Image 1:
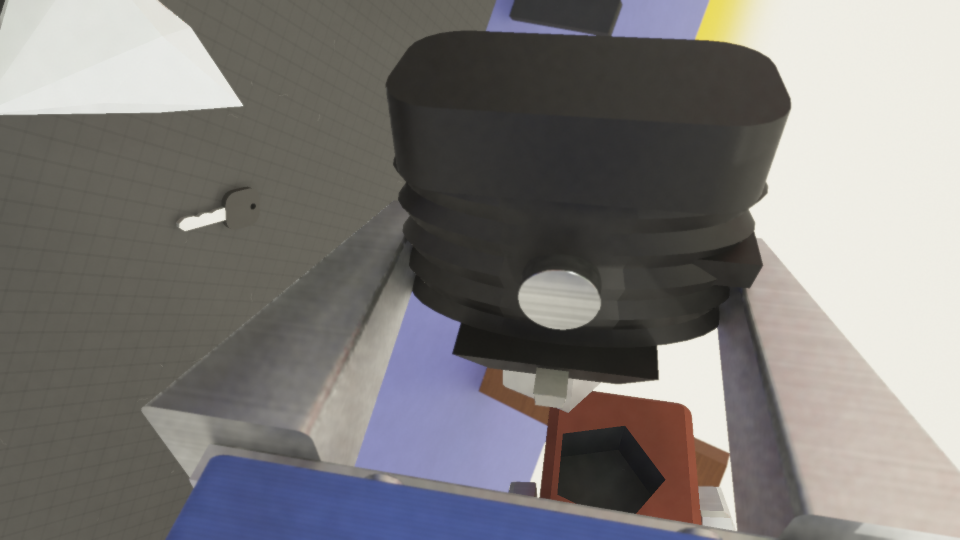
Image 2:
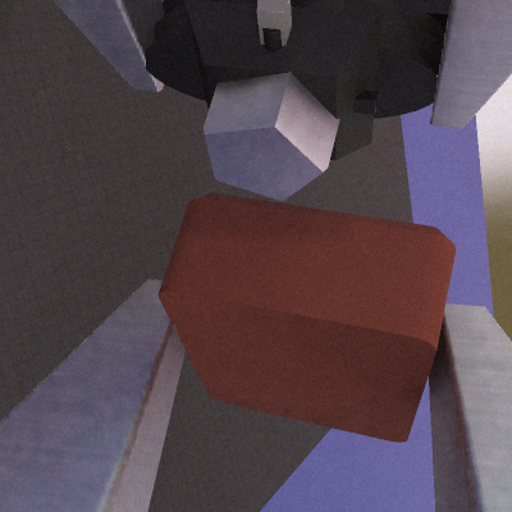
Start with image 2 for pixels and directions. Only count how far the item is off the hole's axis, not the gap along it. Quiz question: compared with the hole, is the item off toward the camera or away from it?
Away from it
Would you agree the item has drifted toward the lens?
No
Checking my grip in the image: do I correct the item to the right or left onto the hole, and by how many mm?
Right, 12.4 mm
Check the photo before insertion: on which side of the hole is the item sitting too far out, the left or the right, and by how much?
The left, 12.4 mm
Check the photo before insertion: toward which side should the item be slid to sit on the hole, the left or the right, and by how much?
The right, 12.4 mm
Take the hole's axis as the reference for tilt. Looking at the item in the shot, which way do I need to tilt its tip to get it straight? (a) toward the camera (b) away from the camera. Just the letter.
b
